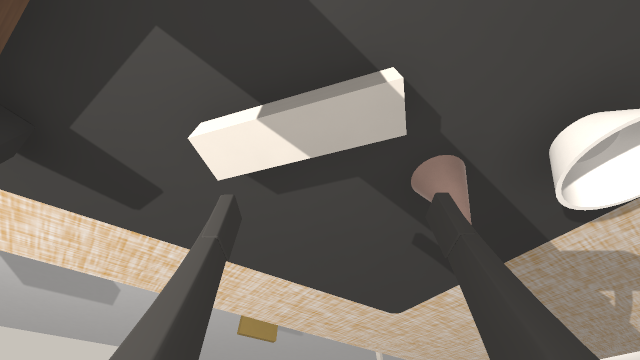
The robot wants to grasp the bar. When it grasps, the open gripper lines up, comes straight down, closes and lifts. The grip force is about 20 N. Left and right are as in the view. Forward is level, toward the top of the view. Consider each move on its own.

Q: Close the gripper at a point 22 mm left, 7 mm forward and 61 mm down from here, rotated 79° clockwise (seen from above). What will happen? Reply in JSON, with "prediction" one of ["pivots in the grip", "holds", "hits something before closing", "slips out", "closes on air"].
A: {"prediction": "holds"}

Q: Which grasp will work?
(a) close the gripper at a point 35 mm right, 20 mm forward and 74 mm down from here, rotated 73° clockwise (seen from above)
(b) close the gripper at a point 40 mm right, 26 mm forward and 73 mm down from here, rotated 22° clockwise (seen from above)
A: (a)

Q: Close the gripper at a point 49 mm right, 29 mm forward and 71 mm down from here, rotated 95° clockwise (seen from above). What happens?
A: It slips out as the fingers close.

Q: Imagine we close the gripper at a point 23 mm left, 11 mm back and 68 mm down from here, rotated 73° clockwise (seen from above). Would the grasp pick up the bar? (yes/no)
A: yes

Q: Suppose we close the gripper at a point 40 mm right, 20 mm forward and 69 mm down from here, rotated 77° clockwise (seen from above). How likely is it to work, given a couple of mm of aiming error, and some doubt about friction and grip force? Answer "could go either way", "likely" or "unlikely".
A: likely

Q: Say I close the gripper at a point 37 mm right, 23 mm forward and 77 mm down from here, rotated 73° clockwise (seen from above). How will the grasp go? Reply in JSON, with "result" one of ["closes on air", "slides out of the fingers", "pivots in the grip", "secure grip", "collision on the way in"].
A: {"result": "secure grip"}

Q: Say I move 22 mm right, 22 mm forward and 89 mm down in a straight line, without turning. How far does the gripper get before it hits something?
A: About 63 mm

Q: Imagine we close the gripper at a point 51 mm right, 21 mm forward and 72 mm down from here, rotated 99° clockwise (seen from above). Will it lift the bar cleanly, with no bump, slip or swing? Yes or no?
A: No

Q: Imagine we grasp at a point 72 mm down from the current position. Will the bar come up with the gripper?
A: No
